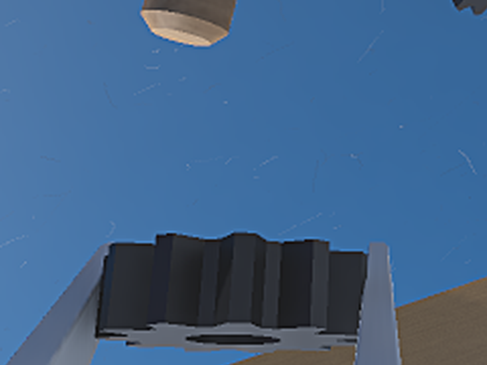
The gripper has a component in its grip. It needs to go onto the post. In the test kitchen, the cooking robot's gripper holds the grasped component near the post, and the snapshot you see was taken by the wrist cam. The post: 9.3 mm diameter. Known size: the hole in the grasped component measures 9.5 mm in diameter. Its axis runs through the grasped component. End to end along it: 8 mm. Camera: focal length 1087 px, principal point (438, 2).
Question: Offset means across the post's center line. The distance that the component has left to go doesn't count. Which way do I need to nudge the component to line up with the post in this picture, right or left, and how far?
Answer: Left, 11 mm
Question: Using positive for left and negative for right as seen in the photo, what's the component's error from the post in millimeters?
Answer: -11 mm
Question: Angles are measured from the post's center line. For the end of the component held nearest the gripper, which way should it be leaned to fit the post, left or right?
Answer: left
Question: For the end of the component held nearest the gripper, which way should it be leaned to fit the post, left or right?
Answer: left
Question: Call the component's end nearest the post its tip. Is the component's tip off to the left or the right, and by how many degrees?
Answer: The left, 9°
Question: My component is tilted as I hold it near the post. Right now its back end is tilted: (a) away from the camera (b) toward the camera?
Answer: b
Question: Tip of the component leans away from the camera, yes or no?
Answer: Yes
